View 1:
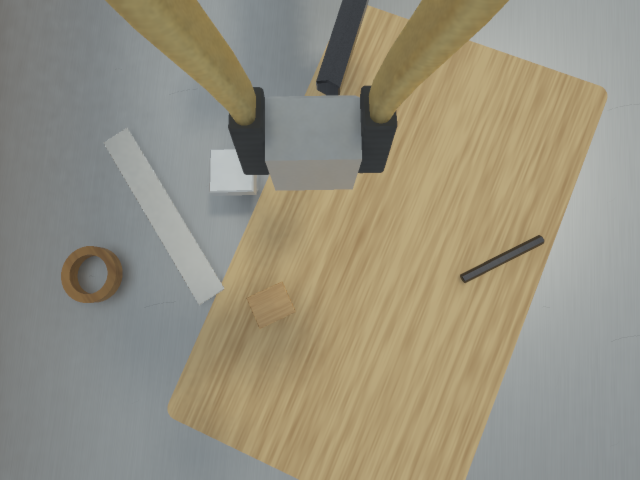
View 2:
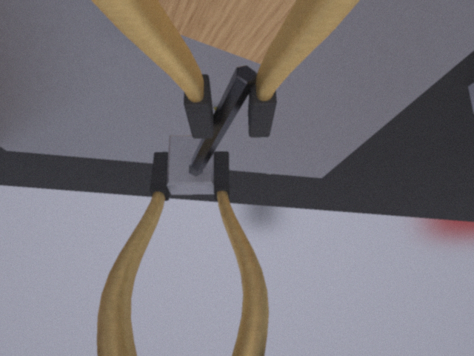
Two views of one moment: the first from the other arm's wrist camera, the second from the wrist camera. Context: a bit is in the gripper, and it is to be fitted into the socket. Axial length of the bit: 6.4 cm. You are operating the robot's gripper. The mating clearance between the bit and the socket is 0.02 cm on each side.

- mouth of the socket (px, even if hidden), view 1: (323, 107)
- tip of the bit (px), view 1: (327, 89)
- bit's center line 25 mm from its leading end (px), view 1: (353, 6)
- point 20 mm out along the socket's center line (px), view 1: (321, 34)
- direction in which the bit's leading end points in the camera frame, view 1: [-0.28, 0.94, -0.21]
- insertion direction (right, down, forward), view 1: [0.02, 0.99, -0.16]
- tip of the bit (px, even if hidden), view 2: (197, 164)
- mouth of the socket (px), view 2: (195, 169)
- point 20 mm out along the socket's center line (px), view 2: (191, 151)
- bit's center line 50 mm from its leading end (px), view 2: (232, 101)
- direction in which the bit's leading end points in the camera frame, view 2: [-0.33, 0.39, 0.86]
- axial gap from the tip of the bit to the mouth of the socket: 5 mm
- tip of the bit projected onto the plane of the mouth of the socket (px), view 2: (198, 168)
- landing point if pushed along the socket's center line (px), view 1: (328, 108)
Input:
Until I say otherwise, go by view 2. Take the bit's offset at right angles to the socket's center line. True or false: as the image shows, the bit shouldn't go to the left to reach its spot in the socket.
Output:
False
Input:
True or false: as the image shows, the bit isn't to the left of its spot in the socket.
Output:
True
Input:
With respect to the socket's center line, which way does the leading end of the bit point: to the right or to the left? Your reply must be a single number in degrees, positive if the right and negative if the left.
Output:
-18
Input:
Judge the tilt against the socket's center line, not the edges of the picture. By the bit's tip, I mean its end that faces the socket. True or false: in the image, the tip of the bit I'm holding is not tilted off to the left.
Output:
False
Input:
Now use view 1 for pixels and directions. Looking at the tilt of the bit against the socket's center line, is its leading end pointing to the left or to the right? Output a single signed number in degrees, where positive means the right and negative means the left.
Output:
-17
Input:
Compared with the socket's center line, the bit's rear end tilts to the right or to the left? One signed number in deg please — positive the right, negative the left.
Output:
17
